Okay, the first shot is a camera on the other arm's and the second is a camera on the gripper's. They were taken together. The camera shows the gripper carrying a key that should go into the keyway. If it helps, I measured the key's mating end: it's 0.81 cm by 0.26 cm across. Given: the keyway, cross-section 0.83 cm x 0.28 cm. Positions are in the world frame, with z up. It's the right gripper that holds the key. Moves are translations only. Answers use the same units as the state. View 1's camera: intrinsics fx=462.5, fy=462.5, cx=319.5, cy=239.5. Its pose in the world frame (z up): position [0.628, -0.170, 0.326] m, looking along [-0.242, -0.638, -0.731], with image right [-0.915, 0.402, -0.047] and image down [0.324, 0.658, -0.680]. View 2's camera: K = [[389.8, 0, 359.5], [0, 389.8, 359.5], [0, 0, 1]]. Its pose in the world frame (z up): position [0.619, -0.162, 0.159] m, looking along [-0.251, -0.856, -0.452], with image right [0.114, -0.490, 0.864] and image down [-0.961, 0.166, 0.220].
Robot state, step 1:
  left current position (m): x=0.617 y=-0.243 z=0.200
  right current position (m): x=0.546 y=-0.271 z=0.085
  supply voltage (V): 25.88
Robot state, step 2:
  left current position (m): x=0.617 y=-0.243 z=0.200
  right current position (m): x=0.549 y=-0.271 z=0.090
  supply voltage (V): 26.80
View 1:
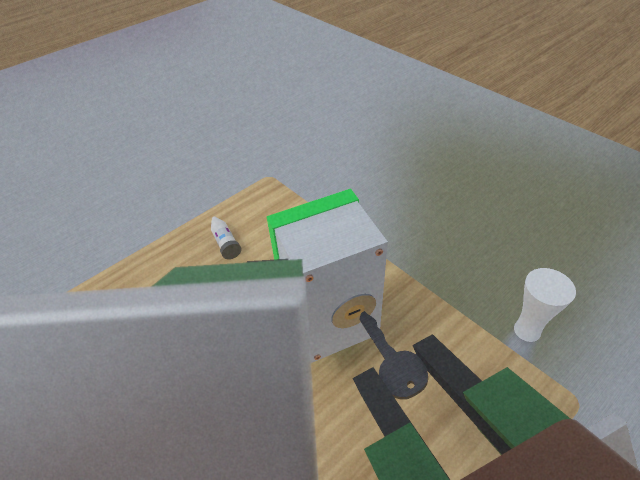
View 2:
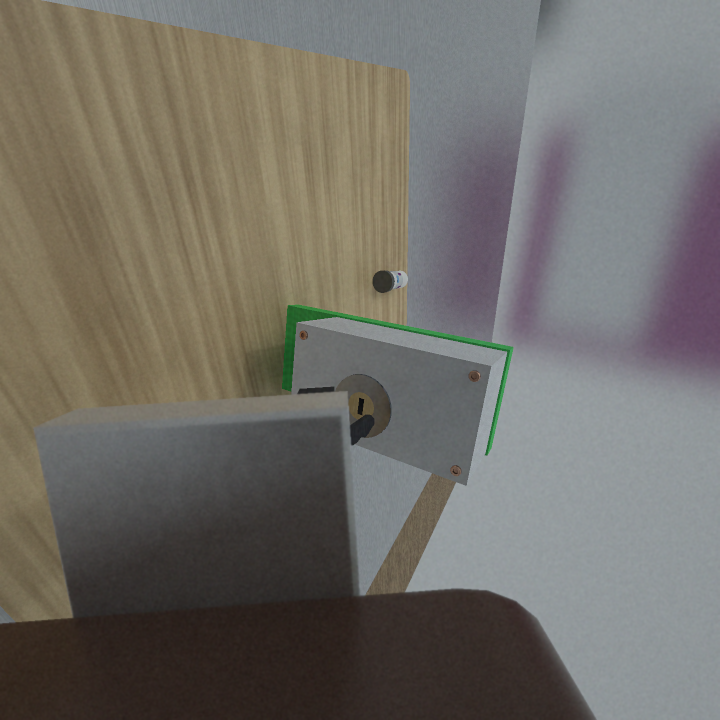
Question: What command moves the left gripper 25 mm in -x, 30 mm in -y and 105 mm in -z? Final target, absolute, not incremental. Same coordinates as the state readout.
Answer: x=0.592 y=-0.273 z=0.095
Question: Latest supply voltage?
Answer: 26.80 V
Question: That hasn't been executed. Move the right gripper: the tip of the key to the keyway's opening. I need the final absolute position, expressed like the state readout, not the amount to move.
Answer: x=0.550 y=-0.280 z=0.079
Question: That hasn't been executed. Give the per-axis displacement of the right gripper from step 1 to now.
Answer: x=0.003 y=0.000 z=0.005
